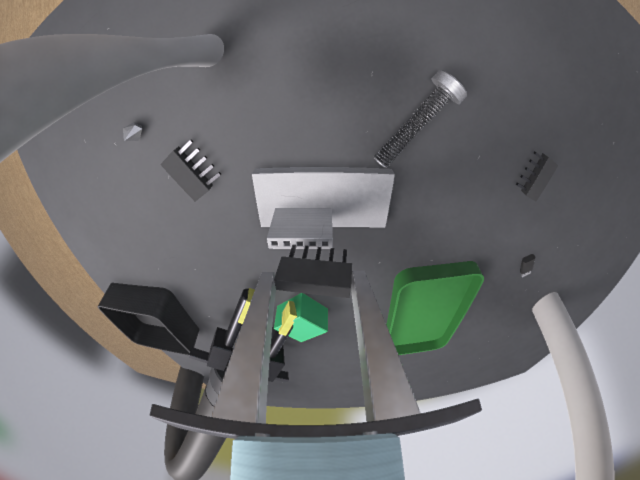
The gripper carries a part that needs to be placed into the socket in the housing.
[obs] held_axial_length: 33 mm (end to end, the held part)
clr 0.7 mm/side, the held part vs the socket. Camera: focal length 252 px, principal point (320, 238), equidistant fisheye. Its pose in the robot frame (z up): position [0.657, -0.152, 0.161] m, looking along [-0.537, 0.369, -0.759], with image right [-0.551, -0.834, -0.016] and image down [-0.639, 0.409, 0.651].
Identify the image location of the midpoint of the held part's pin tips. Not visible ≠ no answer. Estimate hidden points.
(319, 248)
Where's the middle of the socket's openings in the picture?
(299, 244)
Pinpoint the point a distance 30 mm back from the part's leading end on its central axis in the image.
(312, 285)
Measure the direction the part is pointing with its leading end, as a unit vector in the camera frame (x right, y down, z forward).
[0.12, -0.65, 0.75]
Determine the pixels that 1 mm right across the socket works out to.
1.6
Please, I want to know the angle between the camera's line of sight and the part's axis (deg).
44°
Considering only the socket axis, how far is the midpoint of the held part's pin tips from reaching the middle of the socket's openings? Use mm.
2 mm
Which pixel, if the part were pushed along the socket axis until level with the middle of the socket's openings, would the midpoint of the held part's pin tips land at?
(319, 246)
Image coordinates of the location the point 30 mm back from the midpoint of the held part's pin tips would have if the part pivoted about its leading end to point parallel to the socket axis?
(318, 286)
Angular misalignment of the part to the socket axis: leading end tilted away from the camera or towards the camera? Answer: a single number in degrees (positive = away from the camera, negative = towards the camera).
-1
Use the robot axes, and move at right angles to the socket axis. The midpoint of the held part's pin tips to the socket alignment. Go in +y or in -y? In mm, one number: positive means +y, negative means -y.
10
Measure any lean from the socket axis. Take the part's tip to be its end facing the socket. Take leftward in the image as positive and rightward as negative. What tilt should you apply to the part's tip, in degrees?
6°
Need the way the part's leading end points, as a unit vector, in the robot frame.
[-0.05, -0.09, -0.99]
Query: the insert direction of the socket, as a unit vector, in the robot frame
[0.00, 0.00, -1.00]
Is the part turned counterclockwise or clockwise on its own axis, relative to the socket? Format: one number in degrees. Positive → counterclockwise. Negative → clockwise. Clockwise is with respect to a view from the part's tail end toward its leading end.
-1
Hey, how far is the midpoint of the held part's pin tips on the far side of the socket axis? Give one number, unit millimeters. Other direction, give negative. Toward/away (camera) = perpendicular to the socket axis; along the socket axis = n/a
0
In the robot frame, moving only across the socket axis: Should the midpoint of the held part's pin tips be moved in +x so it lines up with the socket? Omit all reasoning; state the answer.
Yes
